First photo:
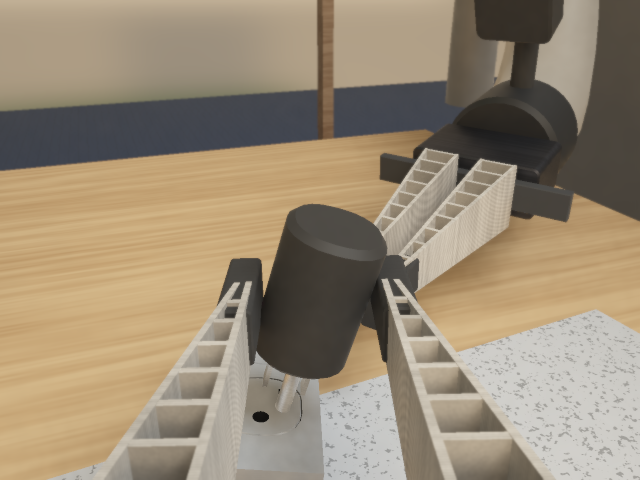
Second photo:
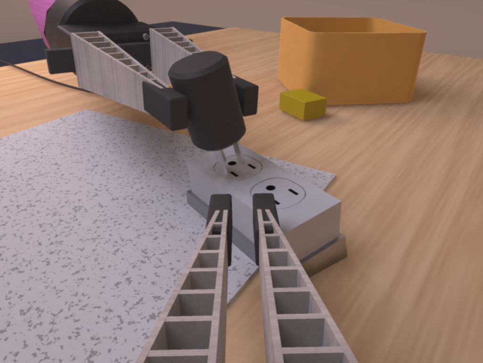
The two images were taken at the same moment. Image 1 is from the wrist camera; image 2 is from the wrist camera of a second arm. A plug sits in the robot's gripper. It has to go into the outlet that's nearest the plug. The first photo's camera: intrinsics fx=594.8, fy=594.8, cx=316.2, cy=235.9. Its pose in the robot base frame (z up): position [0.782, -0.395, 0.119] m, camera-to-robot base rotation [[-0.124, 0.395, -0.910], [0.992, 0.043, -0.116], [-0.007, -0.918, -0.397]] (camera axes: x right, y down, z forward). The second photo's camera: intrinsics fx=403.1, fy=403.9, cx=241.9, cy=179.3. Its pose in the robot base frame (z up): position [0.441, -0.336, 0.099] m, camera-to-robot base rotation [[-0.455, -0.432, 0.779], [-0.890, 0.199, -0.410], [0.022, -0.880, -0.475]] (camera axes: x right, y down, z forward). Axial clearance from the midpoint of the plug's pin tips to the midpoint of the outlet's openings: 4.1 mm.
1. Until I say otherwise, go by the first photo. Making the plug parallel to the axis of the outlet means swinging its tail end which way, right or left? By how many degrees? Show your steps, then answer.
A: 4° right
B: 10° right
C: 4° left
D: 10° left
Tip at (282, 395)
50 mm back along its center line: (326, 263)
If it were straight, that would be at (298, 255)
The difference has a component of 29.1 px right
At about 3.47 px/mm, that's 29.1 / 3.47 = 8.4 mm
Its tail end leans asin(8.4 / 50) = 10° that way, so its tip points left
Answer: D
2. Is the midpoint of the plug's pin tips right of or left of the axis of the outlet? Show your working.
Tip at (282, 395), outlet at (261, 404)
Gap along the axis ≈ 4.1 mm
Pushed straight in, it lands at (281, 405)
Its miss has a component of 20.3 px right
Scale that way ≈ 3.09 px/mm
Offset = 20.3 / 3.09 = 6.6 mm
Answer: Right
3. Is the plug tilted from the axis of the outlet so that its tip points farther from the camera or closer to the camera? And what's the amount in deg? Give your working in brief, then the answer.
If it were straight, the plug would be seen about 52° from end-on
It's seen about 51° from end-on
Its tail end leans 52 - 51 = 1° closer to the camera, so its tip points farther from the camera
Answer: Farther, 1°
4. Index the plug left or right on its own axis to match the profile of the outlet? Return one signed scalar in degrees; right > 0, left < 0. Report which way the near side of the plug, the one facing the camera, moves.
2
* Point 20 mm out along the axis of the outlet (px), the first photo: (266, 352)
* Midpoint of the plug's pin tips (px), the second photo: (228, 164)
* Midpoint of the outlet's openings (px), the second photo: (237, 166)
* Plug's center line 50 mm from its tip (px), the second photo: (203, 84)
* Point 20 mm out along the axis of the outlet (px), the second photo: (235, 136)
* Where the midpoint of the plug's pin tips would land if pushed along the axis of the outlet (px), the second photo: (228, 170)
